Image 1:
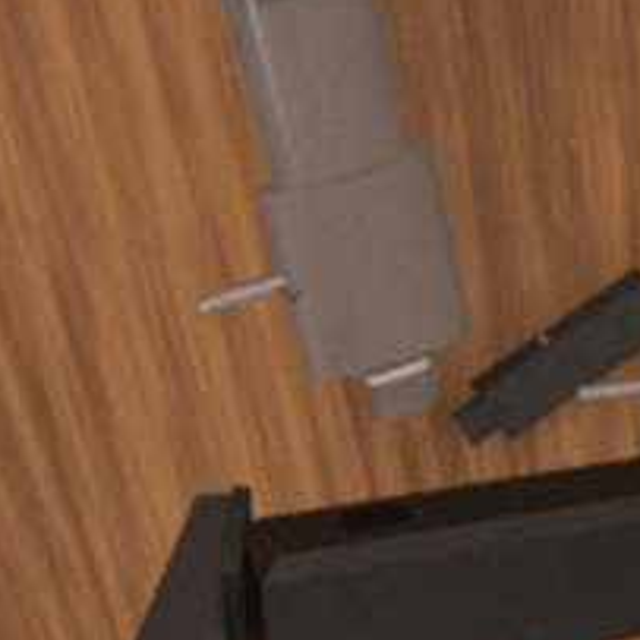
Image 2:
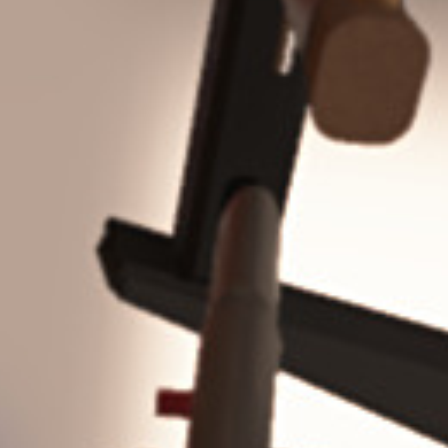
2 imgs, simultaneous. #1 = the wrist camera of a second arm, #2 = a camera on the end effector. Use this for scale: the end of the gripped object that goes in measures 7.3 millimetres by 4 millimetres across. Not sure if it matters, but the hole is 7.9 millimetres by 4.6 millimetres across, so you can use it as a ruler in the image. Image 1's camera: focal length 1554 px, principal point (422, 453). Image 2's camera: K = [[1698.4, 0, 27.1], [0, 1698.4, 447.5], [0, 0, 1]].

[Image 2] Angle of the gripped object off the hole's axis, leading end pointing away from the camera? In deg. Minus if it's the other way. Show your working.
If it were straight, the gripped object would be seen about 27° from end-on
It's seen about 35° from end-on
Its rear end leans 35 - 27 = 8° farther from the camera, so its leading end points closer to the camera
=> -8
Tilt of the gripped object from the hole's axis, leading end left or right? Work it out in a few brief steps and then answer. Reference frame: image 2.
Leading end at (252, 217)
30 mm back along its center line: (235, 383)
If it were straight, that would be at (276, 347)
The difference has a component of 46.8 px left
At about 9.65 px/mm, that's 46.8 / 9.65 = 4.8 mm
Its rear end leans asin(4.8 / 30) = 9° that way, so its leading end points right
=> right
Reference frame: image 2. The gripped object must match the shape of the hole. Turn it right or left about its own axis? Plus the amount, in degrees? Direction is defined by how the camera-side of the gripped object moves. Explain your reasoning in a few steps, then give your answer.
Across its leading end, its midline runs from (235, 216) to (269, 219)
Matched to the hole, that would run from (235, 214) to (268, 220)
So it's rolled about 6° left
=> right, 6 degrees
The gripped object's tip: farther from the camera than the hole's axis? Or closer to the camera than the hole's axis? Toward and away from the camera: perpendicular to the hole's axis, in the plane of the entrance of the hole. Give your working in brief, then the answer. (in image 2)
Image 2: leading end at (252, 217), hole at (239, 203)
Image 1: leading end at (406, 407), hole at (374, 517)
Let g be the gap along the axis, d the offset away from image 2's camera, and s the offset to the right in image 2
s ≈ 1.2 mm
In image 2 it looks 1.9 mm out along the axis: 0.45 g + 0.9 d - 0.01 s = 1.9
In image 1 it looks 10.5 mm out along the axis: 0.88 g - 0.25 d - 0.4 s = 10.5
Solving: g = 11.5 mm, d = -3.6 mm
=> closer
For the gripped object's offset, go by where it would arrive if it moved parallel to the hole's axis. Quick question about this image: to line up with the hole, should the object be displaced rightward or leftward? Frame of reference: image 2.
It should be displaced leftward.
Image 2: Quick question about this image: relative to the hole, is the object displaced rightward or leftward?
It's displaced rightward.
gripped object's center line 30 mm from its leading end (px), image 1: (329, 105)
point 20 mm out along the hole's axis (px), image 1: (364, 330)
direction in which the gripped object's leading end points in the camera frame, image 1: [0.23, 0.90, 0.37]
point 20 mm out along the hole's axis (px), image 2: (252, 280)
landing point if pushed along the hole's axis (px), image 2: (244, 176)
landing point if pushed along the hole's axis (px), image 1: (410, 511)
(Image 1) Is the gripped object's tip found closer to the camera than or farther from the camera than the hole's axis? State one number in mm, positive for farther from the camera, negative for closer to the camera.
+1.0
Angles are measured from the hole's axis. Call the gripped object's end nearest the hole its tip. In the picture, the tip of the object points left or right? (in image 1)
right
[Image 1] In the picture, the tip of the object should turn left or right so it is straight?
left
